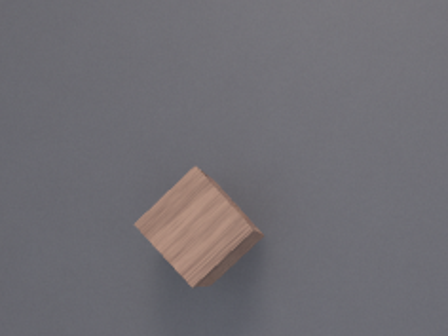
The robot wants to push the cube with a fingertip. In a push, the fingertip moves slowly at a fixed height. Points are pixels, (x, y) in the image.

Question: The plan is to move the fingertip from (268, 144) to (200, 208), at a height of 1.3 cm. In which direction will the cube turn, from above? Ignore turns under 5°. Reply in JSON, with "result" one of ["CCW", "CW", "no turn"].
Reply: {"result": "CCW"}
